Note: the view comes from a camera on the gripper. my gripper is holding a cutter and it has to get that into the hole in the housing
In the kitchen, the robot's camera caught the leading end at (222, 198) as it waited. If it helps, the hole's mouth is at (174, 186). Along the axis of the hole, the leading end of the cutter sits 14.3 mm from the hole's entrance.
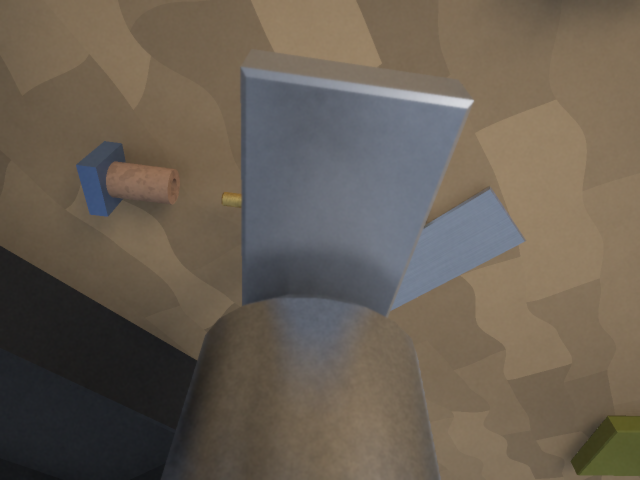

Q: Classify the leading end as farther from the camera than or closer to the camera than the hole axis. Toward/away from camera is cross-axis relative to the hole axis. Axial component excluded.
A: Closer
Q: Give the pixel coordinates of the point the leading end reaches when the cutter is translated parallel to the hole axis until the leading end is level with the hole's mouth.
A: (168, 192)
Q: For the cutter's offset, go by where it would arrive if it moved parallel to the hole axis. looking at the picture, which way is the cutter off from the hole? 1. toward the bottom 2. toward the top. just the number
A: 1
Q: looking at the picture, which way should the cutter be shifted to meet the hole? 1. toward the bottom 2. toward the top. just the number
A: 2
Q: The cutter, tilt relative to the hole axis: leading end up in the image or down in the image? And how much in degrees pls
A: 0.0°
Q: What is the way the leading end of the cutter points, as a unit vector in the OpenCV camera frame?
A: [-0.99, -0.12, -0.06]
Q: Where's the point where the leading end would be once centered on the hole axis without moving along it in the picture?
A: (225, 193)
